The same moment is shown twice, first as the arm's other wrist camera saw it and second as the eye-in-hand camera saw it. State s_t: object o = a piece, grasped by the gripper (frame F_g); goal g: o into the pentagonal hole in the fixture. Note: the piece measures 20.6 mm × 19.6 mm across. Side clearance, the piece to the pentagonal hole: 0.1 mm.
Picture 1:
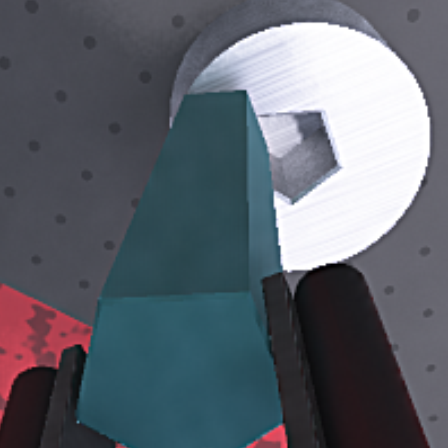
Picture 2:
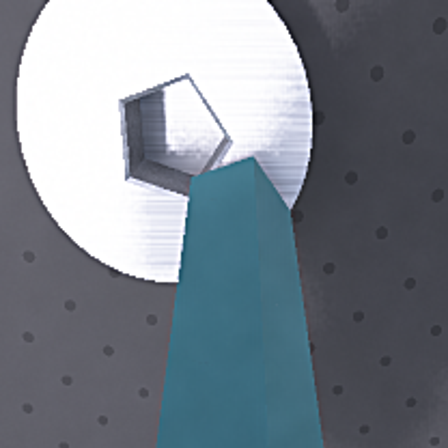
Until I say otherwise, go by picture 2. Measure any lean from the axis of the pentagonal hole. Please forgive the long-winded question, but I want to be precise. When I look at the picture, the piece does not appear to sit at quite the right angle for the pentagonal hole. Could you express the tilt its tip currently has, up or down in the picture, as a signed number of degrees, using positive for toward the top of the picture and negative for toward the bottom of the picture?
+9°
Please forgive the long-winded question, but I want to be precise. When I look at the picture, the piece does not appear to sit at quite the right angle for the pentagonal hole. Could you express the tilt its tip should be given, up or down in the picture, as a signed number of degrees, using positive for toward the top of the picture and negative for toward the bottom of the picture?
-9°
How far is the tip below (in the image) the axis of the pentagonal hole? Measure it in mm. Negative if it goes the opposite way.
+11.8
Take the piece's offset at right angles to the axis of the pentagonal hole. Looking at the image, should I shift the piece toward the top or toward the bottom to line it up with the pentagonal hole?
Shift it toward the top of the image.
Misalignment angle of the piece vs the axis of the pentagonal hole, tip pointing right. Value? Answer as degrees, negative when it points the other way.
0
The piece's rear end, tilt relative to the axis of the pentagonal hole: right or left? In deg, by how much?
0 degrees
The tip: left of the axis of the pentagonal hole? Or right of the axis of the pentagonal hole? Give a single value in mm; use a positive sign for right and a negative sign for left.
+12.5
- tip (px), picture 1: (218, 134)
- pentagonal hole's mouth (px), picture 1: (291, 155)
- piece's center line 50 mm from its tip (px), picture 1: (207, 206)
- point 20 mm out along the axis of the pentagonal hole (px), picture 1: (302, 194)
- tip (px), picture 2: (236, 209)
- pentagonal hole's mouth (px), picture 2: (172, 142)
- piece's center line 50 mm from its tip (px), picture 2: (236, 337)
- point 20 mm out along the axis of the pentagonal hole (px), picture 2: (162, 158)
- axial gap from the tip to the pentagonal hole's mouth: 3.0 mm
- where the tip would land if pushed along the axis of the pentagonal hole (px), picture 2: (236, 206)
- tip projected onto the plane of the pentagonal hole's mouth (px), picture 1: (217, 129)
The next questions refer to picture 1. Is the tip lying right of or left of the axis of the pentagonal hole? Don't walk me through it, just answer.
left
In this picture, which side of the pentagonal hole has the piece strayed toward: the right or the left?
It has strayed toward the left.
